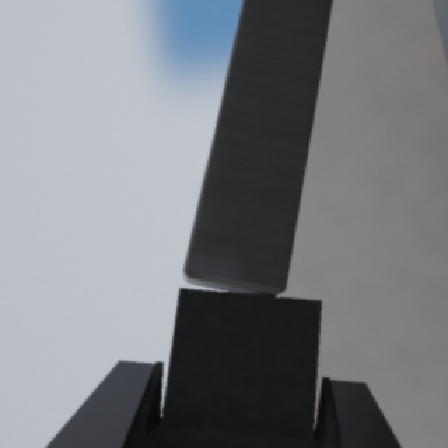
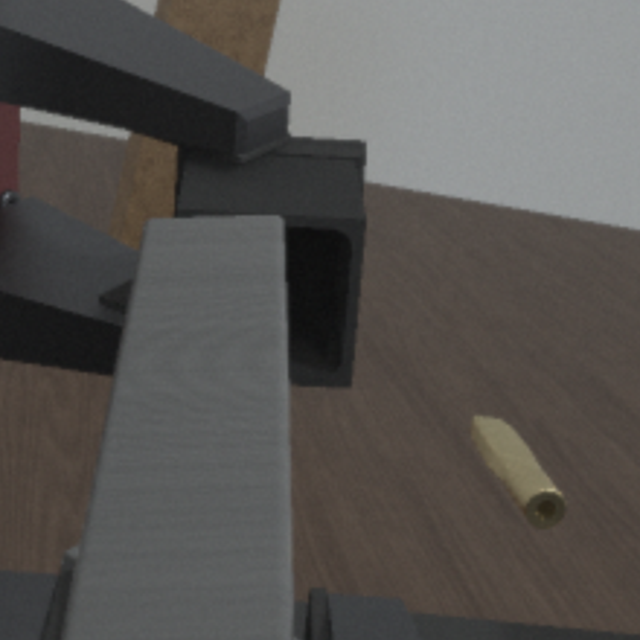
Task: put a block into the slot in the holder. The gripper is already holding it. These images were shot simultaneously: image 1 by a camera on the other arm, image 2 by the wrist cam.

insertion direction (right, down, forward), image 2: [-0.01, -0.25, 0.97]
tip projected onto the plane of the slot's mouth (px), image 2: (217, 271)
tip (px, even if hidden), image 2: (217, 274)
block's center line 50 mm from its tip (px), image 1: (281, 23)
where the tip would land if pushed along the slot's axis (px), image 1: (229, 293)
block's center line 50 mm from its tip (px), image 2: (191, 591)
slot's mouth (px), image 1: (250, 297)
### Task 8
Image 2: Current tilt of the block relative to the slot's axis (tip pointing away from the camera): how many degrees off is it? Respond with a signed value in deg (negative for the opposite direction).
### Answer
-5
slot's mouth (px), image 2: (266, 300)
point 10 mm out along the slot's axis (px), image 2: (266, 341)
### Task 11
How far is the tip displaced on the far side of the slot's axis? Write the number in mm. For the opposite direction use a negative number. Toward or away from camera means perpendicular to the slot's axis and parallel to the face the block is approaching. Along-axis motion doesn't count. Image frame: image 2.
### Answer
-3.5
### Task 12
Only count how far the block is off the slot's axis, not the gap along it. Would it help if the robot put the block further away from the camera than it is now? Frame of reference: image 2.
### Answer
Yes
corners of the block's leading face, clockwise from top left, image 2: (152, 222), (275, 218), (279, 324), (160, 328)
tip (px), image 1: (230, 289)
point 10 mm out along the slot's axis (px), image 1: (256, 240)
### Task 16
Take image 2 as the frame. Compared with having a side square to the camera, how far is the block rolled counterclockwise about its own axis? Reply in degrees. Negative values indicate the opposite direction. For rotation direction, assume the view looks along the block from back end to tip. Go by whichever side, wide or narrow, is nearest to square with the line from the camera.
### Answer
+7
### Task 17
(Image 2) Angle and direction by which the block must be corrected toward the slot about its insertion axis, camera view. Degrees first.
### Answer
6° clockwise
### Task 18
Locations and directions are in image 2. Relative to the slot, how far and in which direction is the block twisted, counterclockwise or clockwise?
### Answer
It's twisted 6° counterclockwise.
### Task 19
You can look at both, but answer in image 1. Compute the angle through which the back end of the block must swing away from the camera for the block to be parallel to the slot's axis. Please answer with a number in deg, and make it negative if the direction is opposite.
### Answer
0
